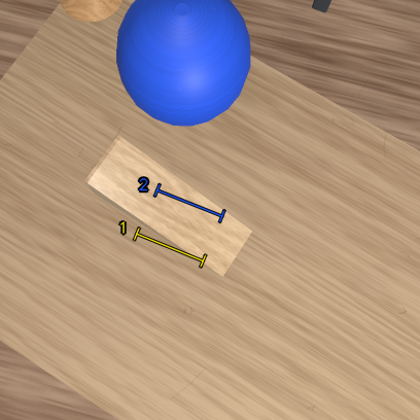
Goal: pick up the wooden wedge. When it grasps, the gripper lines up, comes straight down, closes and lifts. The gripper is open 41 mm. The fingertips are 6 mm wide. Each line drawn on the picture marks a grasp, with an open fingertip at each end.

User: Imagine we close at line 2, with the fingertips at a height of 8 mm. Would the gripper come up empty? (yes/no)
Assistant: yes
